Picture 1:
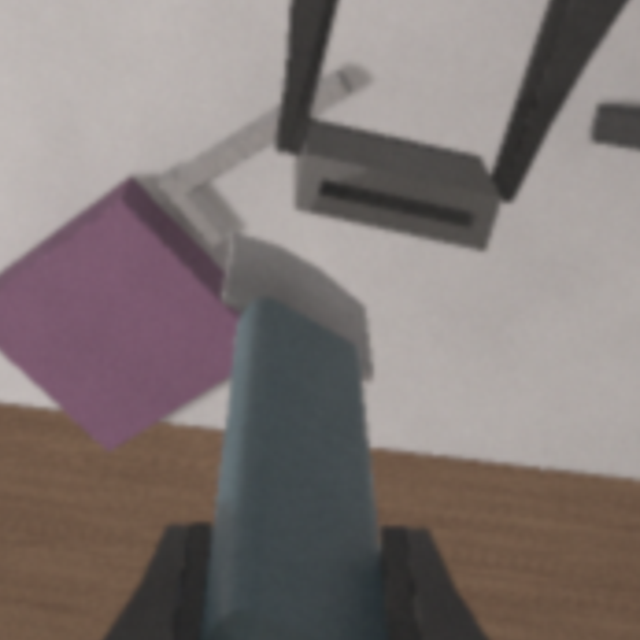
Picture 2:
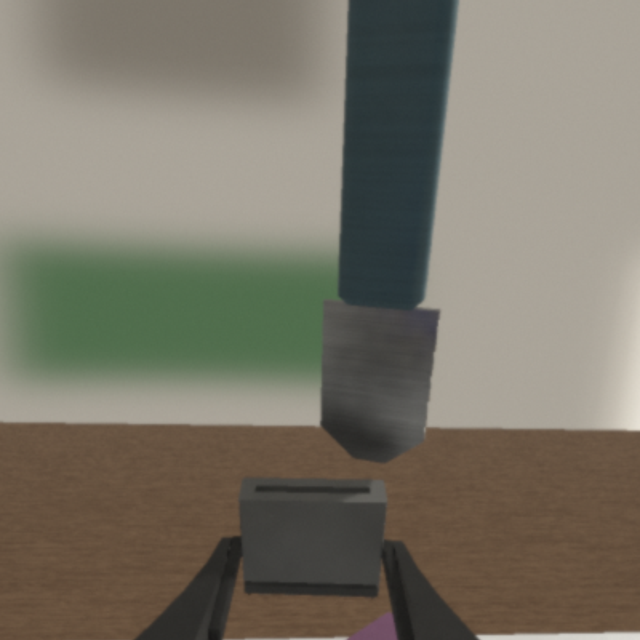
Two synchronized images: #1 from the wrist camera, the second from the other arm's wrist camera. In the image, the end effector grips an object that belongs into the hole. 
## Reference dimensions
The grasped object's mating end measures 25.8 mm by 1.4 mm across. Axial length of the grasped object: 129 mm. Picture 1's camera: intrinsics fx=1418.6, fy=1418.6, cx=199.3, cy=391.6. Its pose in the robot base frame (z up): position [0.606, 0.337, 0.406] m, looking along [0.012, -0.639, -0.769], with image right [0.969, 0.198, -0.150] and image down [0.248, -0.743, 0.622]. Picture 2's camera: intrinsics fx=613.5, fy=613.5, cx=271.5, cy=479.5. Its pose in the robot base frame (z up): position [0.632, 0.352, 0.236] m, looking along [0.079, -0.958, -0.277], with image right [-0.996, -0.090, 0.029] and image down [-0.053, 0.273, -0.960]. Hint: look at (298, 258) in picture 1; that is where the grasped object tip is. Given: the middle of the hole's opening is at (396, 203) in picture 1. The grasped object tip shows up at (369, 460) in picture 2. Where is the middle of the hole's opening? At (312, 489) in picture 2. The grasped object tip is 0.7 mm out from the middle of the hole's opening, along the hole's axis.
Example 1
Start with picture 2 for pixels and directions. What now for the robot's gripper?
Twist the object 18° anticlockwise, as seen from its back end. Shift the object 13.4 mm to the left and 13.8 mm toward the viewer. Then push it straight in.
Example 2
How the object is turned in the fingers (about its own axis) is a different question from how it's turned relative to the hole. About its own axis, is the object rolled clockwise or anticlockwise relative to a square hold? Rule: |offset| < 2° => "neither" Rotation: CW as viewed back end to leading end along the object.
Clockwise
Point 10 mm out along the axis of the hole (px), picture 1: (400, 220)
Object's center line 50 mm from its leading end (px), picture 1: (298, 365)
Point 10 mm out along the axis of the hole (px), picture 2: (313, 452)
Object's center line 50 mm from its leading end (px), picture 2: (384, 255)
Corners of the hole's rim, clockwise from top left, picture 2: (255, 485), (369, 487), (370, 493), (254, 491)
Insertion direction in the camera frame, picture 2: [0.02, 0.85, 0.53]
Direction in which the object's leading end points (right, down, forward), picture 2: [0.02, 0.84, 0.54]
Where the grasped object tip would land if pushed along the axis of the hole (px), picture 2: (368, 462)
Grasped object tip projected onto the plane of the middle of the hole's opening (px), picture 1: (298, 256)
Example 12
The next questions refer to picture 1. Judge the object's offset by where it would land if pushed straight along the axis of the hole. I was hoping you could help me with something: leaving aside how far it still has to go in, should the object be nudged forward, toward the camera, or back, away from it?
forward
